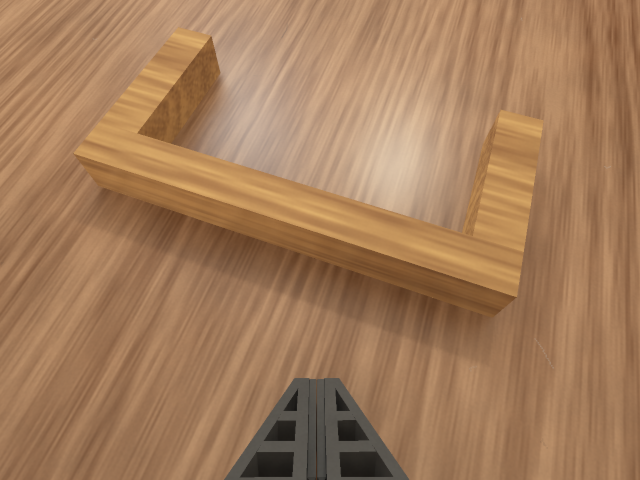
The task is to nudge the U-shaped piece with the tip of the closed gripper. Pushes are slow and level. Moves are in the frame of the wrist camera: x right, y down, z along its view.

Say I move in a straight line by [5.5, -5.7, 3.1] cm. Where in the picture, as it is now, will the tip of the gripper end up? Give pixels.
[480, 186]

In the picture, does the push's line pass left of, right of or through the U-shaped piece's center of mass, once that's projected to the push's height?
Right of it

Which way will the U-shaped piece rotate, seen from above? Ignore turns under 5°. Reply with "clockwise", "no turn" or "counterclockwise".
counterclockwise
